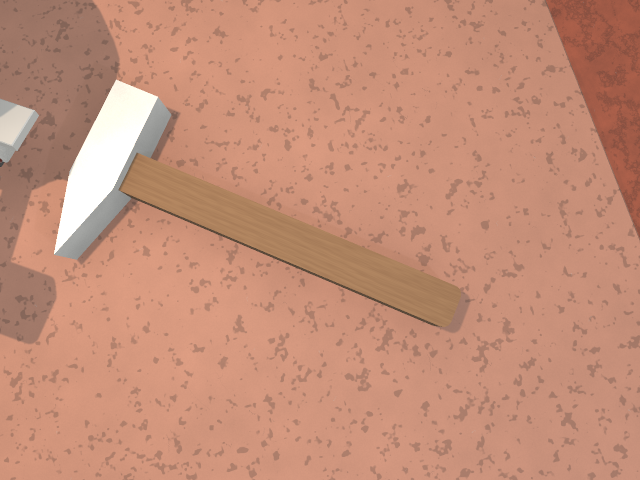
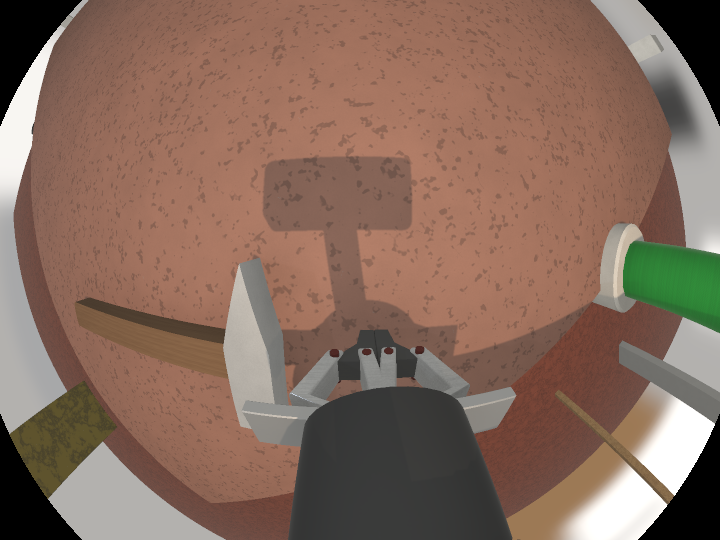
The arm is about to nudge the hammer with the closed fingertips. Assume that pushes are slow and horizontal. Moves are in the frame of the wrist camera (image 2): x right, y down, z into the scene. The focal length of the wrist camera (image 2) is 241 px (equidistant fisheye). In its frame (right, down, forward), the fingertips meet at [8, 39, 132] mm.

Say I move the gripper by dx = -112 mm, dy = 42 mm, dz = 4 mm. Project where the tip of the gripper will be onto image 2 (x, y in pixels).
[212, 383]

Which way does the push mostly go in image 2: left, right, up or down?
left

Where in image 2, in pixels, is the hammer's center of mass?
[238, 362]

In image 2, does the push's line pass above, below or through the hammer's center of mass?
Below it

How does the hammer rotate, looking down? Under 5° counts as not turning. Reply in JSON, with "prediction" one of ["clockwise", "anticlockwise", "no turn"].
{"prediction": "clockwise"}

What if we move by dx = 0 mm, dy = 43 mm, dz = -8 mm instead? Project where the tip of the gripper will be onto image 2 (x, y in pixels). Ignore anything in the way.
[373, 410]

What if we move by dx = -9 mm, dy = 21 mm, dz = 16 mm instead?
[358, 361]

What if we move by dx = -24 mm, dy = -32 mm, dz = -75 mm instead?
[291, 297]

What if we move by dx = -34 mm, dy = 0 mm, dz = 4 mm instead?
[314, 336]
